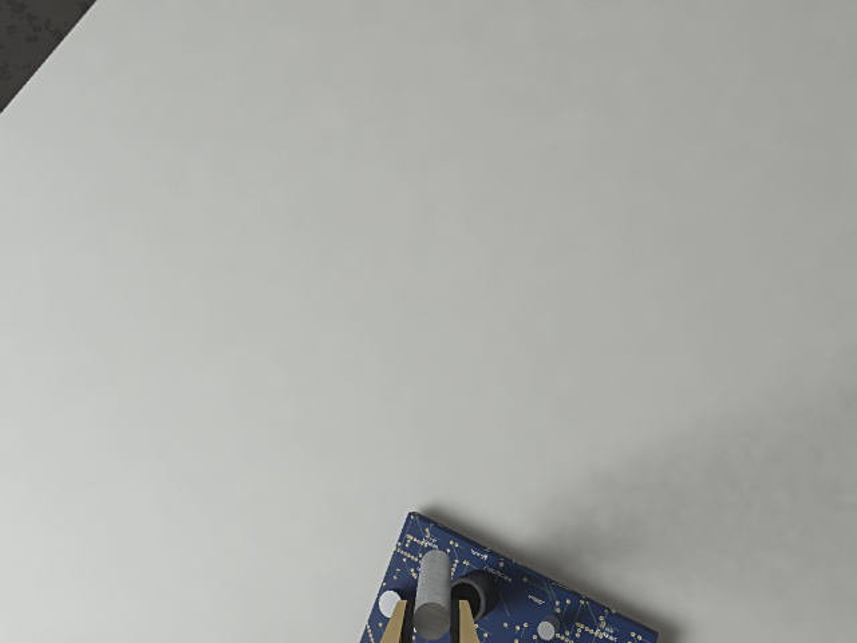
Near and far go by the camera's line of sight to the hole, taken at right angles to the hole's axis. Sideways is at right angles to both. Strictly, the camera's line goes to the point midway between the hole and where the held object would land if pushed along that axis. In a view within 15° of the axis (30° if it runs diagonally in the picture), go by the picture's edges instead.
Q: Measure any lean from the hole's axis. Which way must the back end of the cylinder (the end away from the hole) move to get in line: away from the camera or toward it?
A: Away from the camera
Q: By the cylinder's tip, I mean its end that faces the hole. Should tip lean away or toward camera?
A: toward
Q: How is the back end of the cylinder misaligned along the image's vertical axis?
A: Tilted down
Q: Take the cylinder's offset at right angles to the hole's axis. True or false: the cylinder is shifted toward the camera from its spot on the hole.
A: False
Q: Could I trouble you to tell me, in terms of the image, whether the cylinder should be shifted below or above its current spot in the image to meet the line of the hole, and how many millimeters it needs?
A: Below, 11.9 mm
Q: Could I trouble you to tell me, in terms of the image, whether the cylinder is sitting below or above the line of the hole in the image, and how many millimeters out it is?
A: Above, 11.9 mm
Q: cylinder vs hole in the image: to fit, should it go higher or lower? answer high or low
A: low
